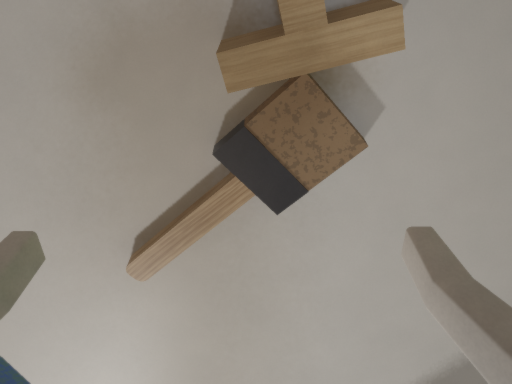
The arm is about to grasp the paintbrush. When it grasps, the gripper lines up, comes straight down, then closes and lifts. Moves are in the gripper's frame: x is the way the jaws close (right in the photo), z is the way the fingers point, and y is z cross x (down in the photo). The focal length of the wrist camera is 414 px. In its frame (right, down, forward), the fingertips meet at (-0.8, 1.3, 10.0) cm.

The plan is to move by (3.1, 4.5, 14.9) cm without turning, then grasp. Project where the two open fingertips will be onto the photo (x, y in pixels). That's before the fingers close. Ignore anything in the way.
(222, 152) and (368, 150)

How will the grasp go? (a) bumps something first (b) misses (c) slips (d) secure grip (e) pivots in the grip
a
